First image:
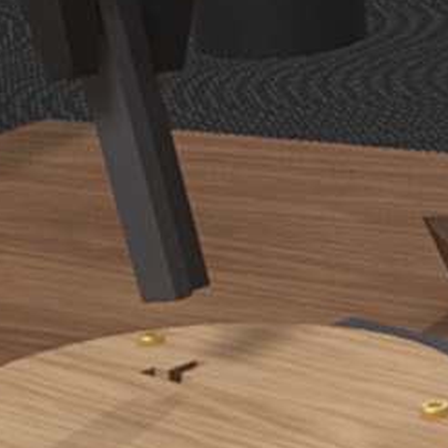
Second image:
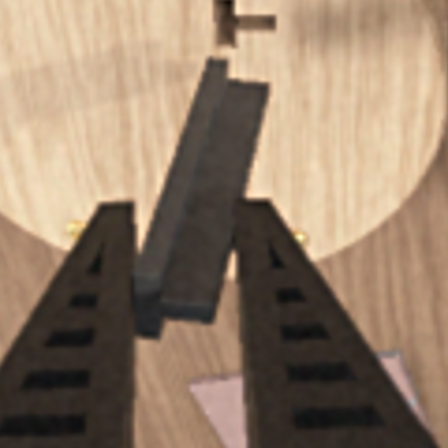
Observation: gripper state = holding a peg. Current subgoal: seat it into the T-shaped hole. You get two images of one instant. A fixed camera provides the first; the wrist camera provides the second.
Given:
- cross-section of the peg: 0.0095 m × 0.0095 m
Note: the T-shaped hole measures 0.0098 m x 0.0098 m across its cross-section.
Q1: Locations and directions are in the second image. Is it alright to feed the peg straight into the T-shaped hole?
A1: Not yet. Swing the peg's rear end 4 degrees to the right and 12 degrees away from the viewer, pivoting on its tip. Roll it 3 degrees anticlockwise, as seen from its rear end. Move the peg 0.5 mm to the left and 1.9 mm toward the viewer. Then guide it straight in.
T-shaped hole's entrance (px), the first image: (180, 369)
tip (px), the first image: (182, 294)
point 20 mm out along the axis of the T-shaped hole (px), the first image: (169, 250)
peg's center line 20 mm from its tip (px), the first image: (150, 171)
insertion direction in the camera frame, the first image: [0.09, 0.93, 0.34]
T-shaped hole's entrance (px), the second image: (245, 22)
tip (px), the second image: (238, 87)
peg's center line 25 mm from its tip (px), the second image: (212, 175)
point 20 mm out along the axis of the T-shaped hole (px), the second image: (231, 107)
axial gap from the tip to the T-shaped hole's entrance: 13.0 mm
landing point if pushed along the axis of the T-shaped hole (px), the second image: (246, 33)
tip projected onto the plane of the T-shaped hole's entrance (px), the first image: (189, 371)

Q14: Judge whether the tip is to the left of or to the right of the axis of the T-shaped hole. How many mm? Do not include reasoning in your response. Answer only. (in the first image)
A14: 1.5 mm right

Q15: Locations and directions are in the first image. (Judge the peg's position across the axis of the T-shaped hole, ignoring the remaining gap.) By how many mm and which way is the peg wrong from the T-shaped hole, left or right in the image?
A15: 1.5 mm right
